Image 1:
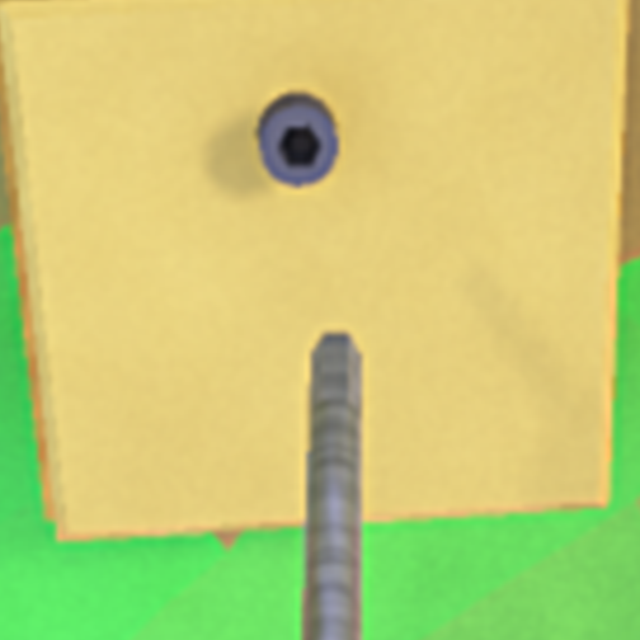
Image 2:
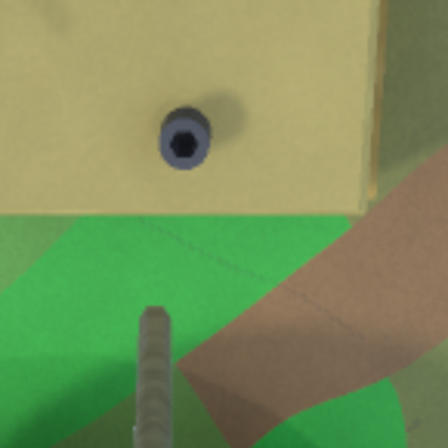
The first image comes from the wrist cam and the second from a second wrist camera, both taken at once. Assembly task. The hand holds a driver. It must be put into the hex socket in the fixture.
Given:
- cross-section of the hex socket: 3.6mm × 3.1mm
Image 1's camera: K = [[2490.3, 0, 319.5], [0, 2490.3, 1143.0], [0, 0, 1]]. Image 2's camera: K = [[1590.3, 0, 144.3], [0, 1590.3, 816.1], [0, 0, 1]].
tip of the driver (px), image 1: (335, 352)
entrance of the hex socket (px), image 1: (299, 147)
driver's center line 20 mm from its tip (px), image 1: (333, 501)
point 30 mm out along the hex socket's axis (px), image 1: (323, 288)
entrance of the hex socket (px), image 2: (184, 144)
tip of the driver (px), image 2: (155, 318)
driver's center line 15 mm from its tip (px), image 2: (153, 387)
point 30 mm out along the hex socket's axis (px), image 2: (164, 258)
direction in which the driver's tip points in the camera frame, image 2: [0.01, -0.67, 0.74]
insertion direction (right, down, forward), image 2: [0.09, -0.70, 0.71]
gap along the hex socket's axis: 42.4 mm
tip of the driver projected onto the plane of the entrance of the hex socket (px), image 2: (184, 148)
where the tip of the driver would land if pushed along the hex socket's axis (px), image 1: (299, 141)

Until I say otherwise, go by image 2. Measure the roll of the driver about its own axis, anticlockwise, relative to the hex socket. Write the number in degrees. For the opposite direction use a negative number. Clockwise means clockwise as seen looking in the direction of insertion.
-2

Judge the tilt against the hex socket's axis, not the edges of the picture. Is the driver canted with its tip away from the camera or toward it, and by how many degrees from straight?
Tip away from the camera, 3°

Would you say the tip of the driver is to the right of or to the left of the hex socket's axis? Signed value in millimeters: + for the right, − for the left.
0.1

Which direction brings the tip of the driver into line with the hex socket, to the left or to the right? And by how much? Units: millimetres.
0.1 mm left

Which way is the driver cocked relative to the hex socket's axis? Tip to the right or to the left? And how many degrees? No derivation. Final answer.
4 deg left

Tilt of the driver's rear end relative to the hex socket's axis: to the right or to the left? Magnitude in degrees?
4 deg right

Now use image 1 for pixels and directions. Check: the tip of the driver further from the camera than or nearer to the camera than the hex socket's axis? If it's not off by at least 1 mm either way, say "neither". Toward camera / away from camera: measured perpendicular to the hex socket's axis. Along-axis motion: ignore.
neither
